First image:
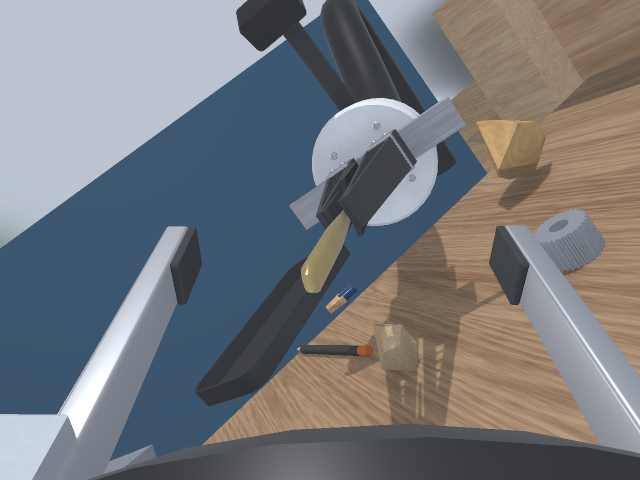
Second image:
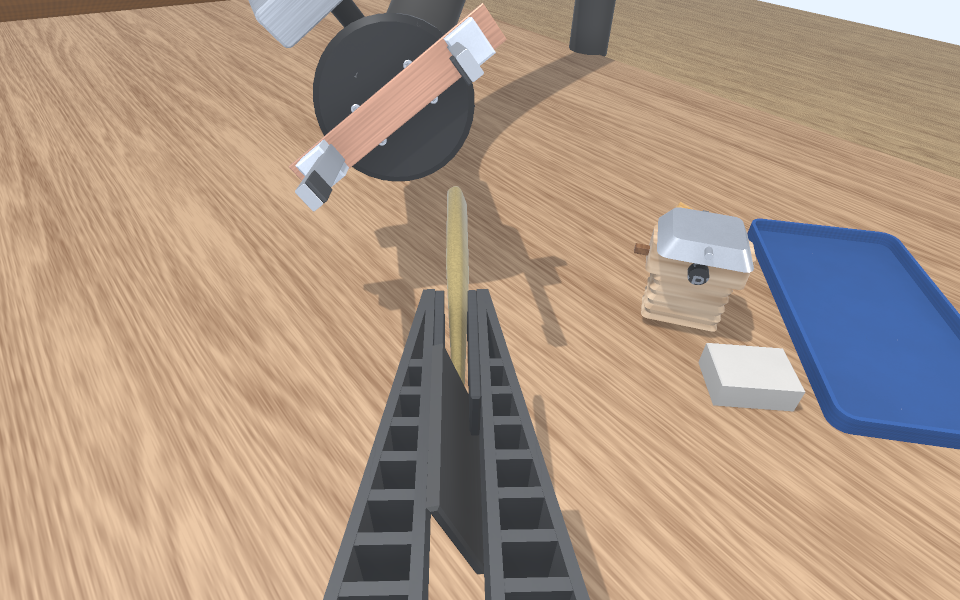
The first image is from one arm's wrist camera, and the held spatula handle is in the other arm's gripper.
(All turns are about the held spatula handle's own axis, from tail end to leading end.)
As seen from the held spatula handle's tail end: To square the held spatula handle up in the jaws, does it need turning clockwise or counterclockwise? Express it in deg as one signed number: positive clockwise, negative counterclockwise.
18
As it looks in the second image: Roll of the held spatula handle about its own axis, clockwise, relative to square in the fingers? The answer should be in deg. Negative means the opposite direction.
-18
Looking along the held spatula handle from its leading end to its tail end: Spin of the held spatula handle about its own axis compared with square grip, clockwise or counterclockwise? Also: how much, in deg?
Clockwise, 18 degrees
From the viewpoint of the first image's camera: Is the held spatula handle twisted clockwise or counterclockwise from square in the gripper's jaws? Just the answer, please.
Clockwise
